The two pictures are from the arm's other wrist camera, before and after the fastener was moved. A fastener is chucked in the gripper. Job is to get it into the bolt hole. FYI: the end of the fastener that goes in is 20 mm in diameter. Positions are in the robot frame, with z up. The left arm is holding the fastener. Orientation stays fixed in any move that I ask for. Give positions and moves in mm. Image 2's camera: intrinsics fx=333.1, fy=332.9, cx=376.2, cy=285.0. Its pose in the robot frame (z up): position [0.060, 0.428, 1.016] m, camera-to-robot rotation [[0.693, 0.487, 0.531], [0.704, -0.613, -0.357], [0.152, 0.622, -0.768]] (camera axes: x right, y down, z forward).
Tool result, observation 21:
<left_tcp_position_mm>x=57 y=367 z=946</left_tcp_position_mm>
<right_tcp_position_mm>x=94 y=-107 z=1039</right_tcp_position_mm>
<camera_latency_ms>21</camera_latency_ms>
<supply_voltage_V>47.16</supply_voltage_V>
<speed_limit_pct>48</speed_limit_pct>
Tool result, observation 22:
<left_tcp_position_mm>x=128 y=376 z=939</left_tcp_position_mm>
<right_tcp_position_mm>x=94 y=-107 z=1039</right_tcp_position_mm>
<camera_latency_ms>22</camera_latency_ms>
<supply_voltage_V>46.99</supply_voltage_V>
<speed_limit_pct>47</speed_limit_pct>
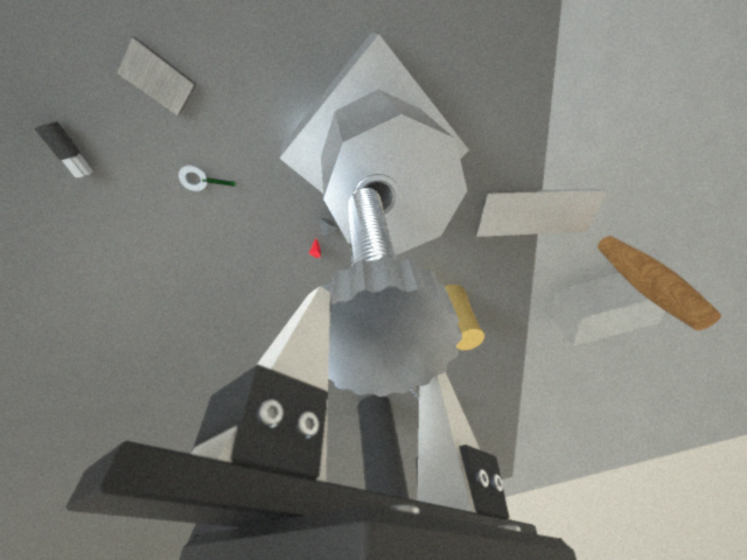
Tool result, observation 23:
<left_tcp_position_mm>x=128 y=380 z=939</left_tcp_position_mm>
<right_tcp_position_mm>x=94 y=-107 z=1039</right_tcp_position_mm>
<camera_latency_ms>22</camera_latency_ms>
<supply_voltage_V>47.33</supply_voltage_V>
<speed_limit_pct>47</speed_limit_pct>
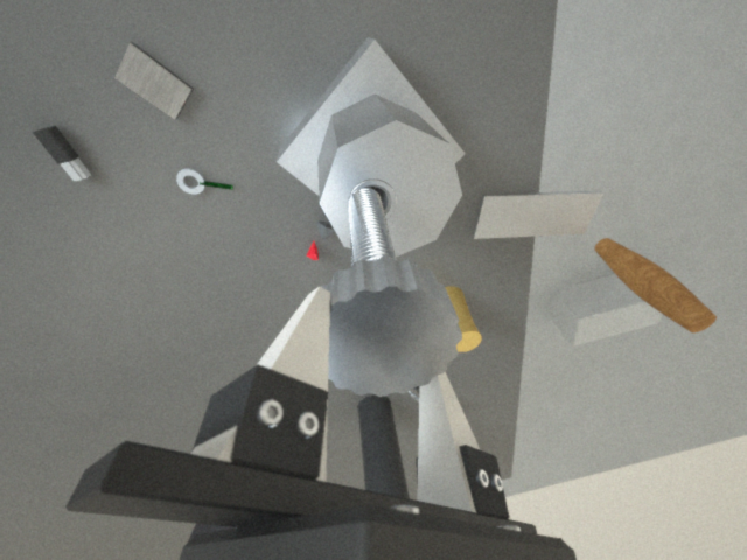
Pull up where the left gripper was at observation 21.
x=57 y=367 z=946
